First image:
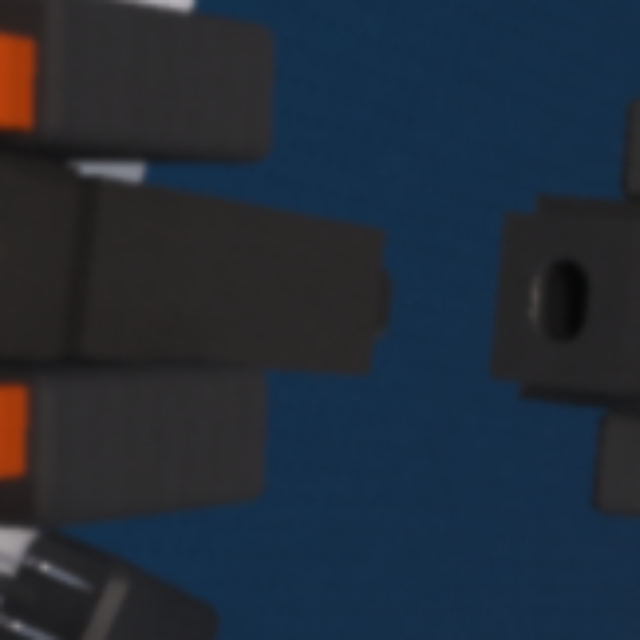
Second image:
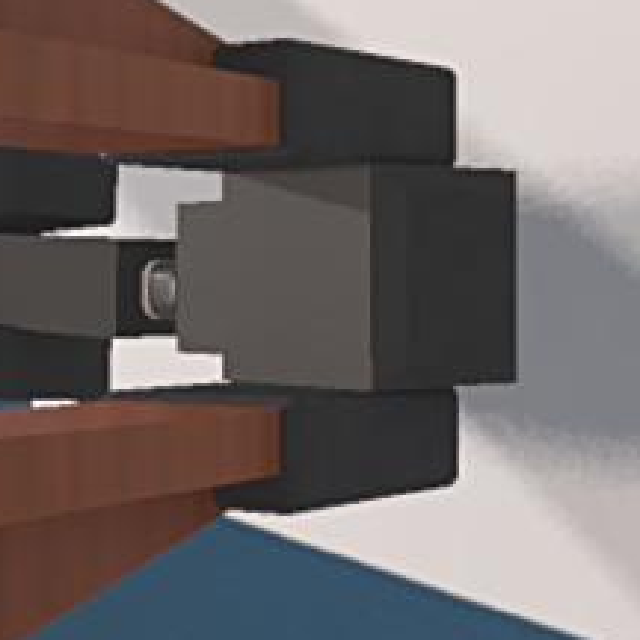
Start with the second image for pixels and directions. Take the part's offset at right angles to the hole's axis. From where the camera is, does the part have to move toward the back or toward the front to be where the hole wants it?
front
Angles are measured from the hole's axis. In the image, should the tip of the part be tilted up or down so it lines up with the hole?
up
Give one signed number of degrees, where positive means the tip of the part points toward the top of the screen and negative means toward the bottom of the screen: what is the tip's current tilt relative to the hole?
-2
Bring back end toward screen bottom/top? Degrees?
Toward screen bottom, 2°
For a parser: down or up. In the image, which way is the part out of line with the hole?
down
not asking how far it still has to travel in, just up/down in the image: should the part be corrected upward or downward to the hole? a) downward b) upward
b
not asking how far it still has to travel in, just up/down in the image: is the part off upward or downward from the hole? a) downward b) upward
a
